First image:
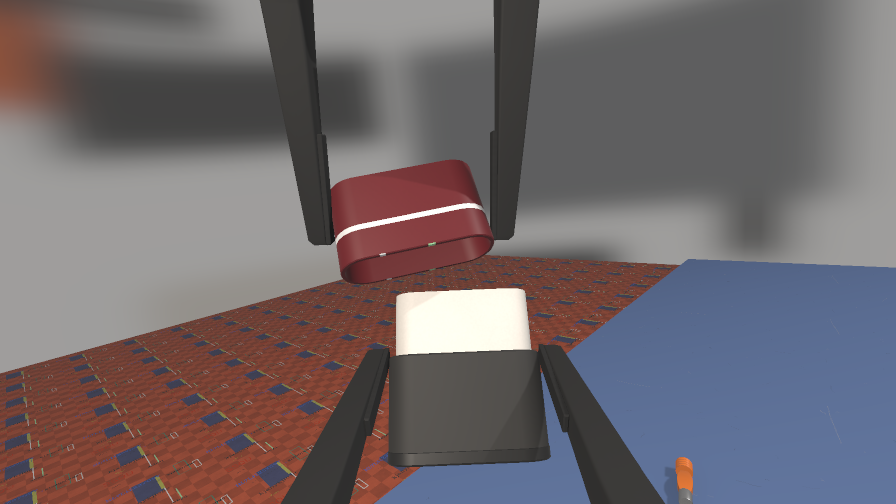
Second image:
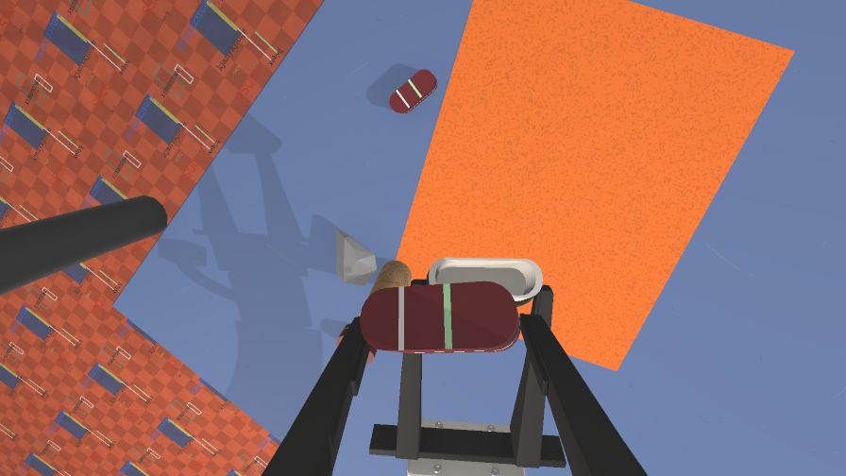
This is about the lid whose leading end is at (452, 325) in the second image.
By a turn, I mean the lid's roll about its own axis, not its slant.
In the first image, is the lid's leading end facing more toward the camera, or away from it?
toward
